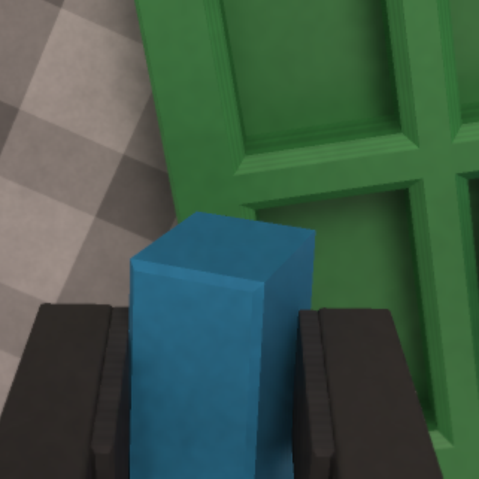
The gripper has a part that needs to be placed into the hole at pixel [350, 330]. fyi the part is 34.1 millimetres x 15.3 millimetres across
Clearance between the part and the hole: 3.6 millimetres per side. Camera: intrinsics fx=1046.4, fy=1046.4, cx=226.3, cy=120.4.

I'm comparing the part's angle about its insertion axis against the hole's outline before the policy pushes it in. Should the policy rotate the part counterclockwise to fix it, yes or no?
Yes.
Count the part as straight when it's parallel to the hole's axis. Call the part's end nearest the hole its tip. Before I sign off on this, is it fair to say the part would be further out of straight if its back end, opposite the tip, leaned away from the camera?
No
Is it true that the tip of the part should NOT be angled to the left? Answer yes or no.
no
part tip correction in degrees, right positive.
-19
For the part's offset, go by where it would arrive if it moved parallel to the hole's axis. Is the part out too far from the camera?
No
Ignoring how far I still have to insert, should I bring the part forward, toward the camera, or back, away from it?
I should bring it back.
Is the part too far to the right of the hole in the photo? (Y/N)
N
